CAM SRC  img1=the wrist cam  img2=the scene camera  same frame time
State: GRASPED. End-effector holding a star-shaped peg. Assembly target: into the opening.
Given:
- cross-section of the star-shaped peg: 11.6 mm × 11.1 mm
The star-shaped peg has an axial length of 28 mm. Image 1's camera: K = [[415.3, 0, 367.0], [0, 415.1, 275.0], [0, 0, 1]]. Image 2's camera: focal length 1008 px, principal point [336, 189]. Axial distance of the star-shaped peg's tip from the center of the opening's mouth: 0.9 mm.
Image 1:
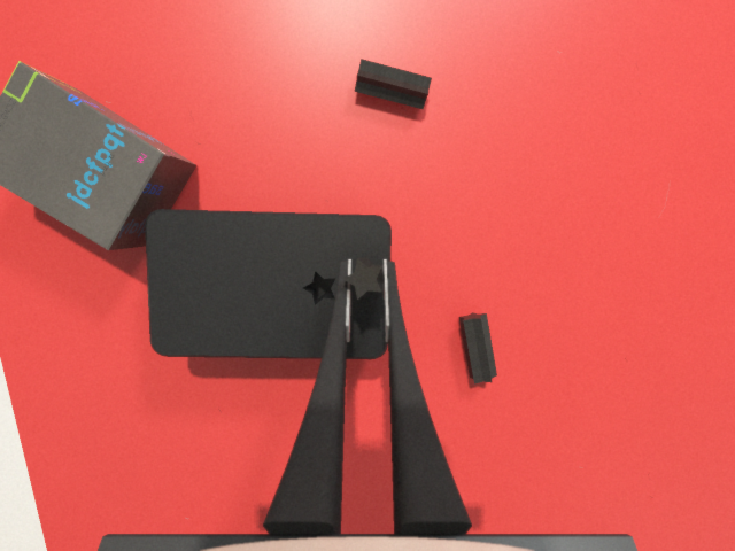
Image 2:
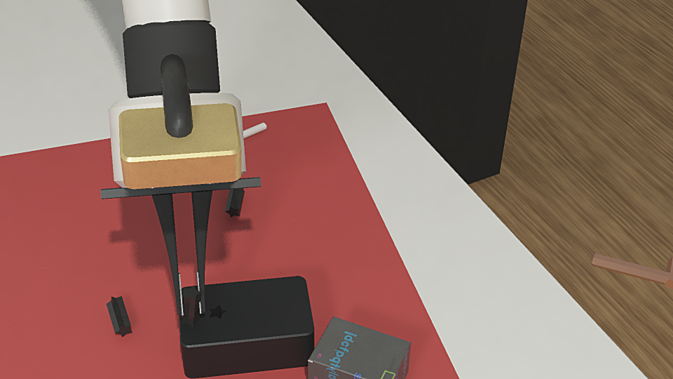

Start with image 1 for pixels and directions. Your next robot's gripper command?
Swing the star-shaped peg's back end 7° to the right and 4° toward the bottom of the picture, pivoting on its tip. Move the star-shaped peg 17.8 mm to the left and 5.0 mm toward the bottom of the picture. Then guide it straight in.
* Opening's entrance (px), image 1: [320, 288]
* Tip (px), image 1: [371, 274]
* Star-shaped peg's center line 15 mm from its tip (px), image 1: [368, 276]
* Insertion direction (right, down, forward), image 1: [-0.03, -0.13, 0.99]
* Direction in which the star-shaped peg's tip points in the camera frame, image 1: [0.09, -0.05, 0.99]
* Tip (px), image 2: [189, 320]
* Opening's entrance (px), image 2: [217, 312]
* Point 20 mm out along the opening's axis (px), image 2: [215, 290]
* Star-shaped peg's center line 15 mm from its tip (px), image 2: [190, 305]
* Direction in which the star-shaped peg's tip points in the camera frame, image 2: [-0.15, 0.70, 0.70]
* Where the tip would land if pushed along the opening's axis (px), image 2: [189, 321]
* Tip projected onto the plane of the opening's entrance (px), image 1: [371, 274]
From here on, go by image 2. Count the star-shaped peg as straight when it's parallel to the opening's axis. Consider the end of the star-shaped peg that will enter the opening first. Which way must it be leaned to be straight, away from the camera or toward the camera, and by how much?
Toward the camera, 4°
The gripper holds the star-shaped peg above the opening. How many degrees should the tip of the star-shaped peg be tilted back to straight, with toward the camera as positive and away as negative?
+4°
